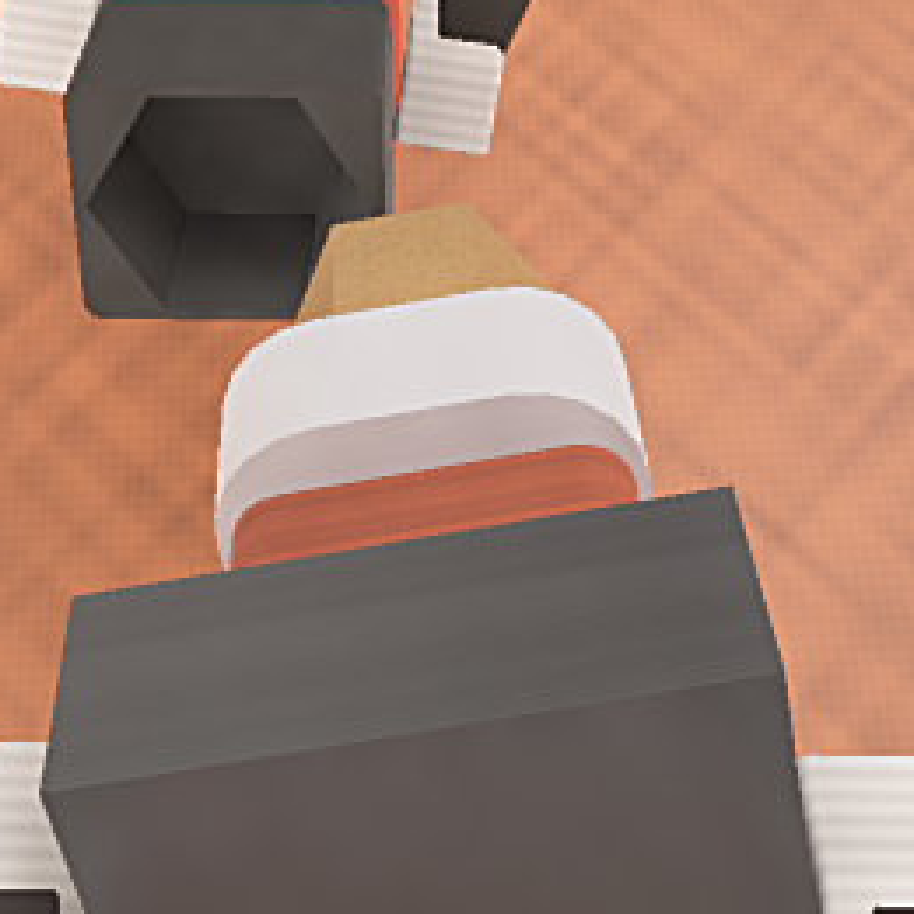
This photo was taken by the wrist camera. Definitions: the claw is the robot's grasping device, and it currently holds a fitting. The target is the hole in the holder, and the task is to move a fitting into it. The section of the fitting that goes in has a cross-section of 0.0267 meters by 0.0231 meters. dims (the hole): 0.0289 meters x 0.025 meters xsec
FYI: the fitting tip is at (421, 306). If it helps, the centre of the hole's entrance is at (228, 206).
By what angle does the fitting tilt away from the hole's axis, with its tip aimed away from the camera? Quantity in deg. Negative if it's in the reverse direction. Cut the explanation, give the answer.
1

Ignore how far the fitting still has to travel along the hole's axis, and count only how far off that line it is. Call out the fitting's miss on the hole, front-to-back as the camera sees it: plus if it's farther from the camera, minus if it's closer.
+5 mm

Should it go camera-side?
Yes.

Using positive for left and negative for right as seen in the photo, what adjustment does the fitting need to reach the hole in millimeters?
+20 mm

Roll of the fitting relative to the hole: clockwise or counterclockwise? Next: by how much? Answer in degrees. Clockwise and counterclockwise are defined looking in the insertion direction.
counterclockwise, 10°

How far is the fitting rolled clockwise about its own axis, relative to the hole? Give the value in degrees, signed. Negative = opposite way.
-10

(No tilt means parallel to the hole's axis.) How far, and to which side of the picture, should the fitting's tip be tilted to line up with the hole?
4° to the right
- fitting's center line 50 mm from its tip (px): (449, 679)
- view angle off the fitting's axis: 34°
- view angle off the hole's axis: 32°
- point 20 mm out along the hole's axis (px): (203, 322)
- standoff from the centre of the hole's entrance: 6 mm
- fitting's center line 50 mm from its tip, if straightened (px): (405, 682)
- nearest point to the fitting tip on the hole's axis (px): (221, 238)
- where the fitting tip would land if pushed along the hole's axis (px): (422, 273)
